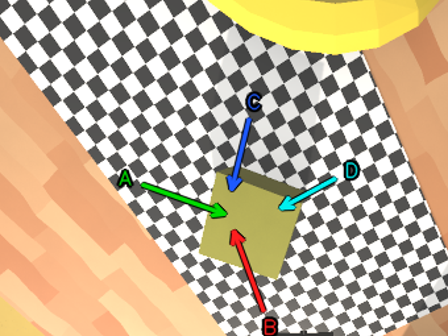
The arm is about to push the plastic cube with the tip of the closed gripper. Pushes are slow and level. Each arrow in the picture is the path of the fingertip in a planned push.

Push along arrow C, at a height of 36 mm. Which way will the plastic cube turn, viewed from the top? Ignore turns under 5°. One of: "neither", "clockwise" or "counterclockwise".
counterclockwise
